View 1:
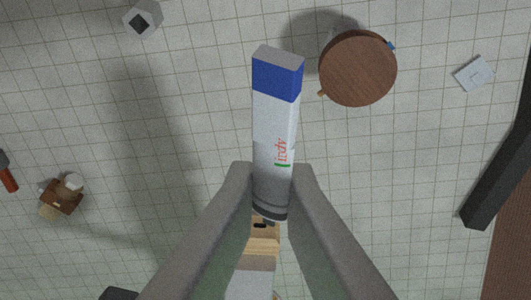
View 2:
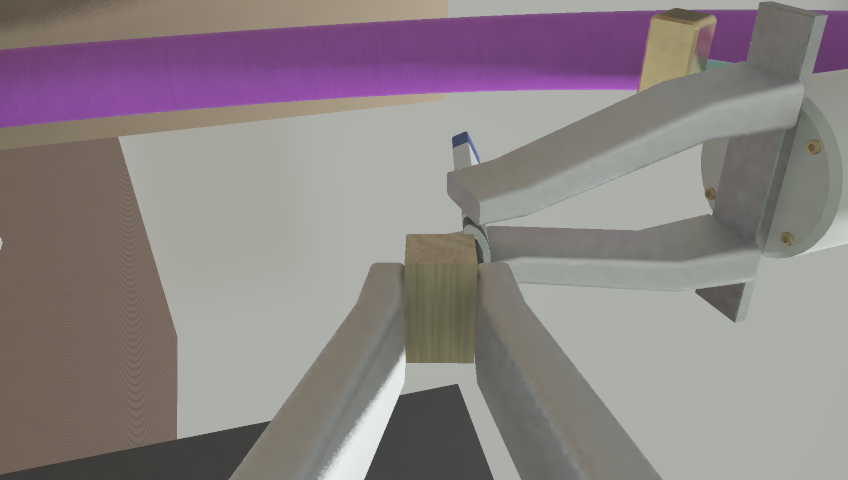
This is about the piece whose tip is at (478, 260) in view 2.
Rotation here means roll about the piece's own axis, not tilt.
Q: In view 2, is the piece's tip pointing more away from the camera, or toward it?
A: toward

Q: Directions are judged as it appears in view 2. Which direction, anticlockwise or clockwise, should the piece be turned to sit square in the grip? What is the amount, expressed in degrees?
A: clockwise, 25 degrees

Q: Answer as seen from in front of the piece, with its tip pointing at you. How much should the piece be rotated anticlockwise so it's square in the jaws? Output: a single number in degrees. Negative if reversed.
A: -25
